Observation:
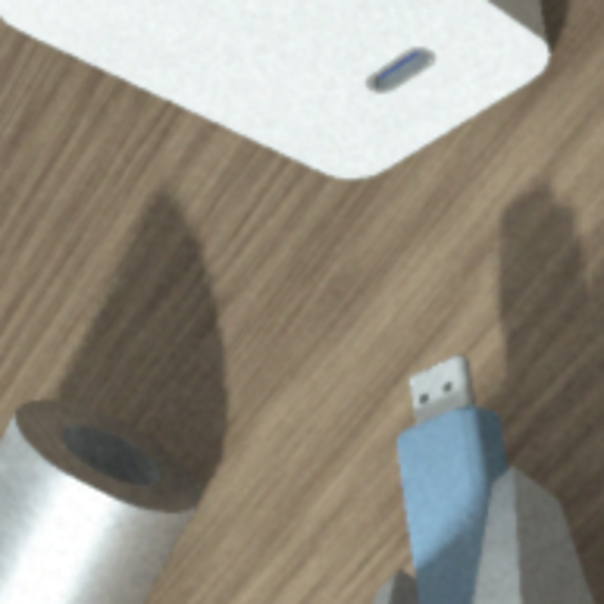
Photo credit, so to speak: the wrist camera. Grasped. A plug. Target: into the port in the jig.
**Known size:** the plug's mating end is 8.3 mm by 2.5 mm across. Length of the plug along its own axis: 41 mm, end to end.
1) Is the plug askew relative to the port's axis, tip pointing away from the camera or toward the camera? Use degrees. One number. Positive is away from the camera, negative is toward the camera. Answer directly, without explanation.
0
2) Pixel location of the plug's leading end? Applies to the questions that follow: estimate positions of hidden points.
[439, 368]
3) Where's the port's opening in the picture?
[400, 70]
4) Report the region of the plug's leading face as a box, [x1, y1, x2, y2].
[410, 355, 468, 381]
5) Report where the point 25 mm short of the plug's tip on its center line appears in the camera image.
[469, 575]
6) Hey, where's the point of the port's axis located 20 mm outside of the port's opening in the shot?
[421, 217]
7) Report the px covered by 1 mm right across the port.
8.1
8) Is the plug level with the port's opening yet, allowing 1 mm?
no
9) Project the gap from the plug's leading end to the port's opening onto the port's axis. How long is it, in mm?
39.8 mm
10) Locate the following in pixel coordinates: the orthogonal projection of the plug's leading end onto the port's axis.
[443, 370]
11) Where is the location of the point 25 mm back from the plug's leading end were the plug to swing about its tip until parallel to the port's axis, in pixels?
[468, 575]
